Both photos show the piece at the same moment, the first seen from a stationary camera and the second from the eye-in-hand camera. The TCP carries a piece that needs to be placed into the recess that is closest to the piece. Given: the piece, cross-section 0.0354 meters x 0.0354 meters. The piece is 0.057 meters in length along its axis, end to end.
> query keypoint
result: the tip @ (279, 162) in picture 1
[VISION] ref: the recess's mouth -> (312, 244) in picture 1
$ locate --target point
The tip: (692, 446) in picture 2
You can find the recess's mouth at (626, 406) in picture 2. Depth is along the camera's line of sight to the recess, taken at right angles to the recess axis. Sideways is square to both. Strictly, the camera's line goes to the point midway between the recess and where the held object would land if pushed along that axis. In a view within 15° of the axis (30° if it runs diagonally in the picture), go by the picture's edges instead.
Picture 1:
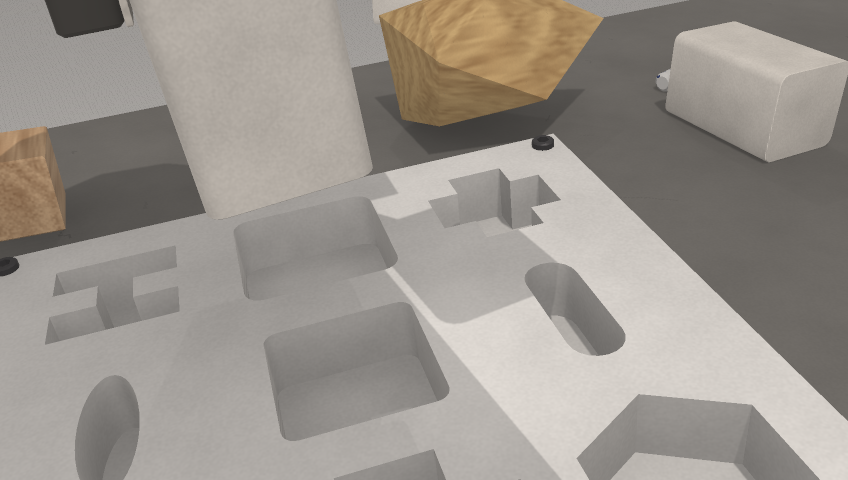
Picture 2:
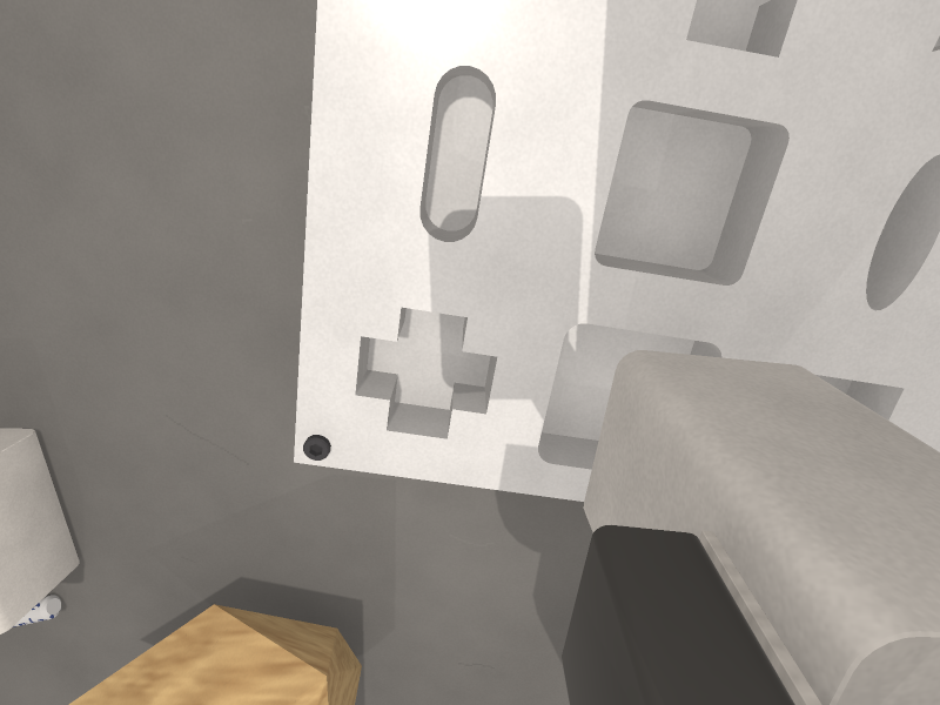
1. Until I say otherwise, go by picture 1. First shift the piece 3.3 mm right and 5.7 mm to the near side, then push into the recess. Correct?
Not yet. That move goes the wrong way. Tilt the piece's tail end 3 degrees right, pivoting on its tip. Turn it 2 degrees clockwise, as seen from its tail end. Move the piece 3.3 mm right and 5.7 mm to the far side. Then slide it straight in.
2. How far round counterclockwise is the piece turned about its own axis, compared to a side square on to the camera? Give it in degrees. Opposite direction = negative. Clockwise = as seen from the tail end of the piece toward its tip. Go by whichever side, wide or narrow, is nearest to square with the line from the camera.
3
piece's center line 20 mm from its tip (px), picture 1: (255, 78)
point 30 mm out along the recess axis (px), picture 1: (288, 132)
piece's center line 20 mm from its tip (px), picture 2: (751, 517)
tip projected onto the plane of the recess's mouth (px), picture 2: (648, 386)
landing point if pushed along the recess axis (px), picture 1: (301, 259)
